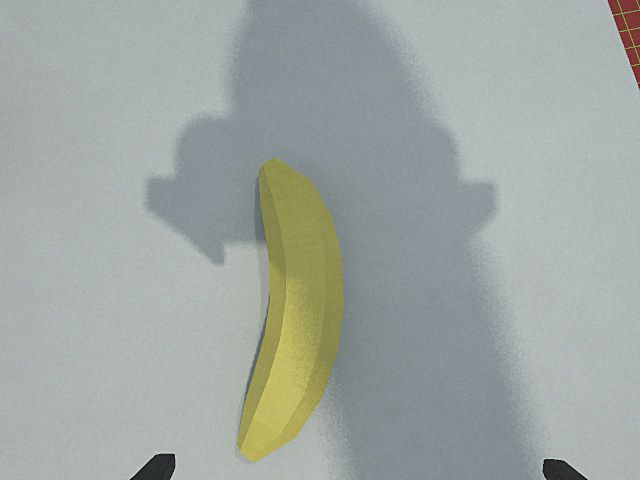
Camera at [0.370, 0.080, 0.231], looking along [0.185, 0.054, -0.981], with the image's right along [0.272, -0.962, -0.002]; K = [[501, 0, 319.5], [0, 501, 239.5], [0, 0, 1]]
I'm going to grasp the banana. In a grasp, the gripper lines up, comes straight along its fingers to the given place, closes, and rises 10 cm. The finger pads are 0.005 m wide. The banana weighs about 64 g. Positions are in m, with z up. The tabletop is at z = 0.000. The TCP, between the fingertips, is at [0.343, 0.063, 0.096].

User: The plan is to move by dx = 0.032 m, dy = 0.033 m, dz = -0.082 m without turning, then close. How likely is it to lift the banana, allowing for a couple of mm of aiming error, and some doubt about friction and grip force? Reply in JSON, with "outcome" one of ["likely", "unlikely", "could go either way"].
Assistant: {"outcome": "could go either way"}
